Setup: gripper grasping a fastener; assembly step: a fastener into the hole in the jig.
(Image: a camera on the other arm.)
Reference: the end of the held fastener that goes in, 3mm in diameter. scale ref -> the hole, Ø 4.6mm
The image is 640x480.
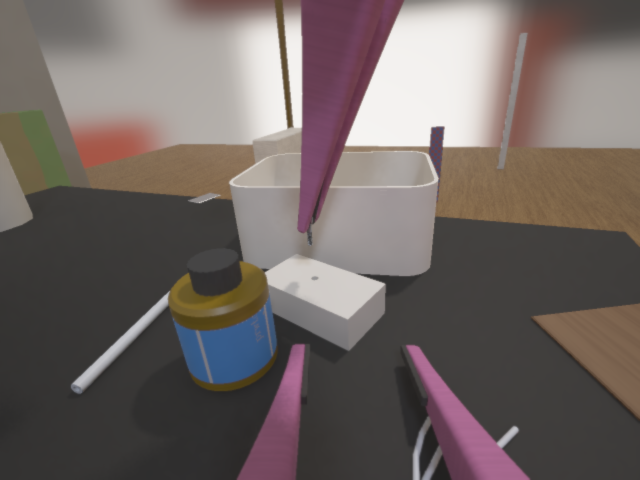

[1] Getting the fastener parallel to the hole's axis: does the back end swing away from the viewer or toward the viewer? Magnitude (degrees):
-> Hard to tell from this view: somewhere between 16° toward and 12° away. I'd look again from closer, or from another side.

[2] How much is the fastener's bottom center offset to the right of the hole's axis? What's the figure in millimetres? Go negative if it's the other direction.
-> -1.1

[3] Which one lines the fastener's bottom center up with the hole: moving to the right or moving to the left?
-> Right
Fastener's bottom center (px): [310, 244]
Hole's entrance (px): [314, 278]
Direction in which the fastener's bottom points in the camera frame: [0.06, 0.90, 0.43]
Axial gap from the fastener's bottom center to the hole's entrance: 22.4 mm
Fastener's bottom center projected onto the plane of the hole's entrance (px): [313, 277]
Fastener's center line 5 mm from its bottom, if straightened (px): [309, 236]
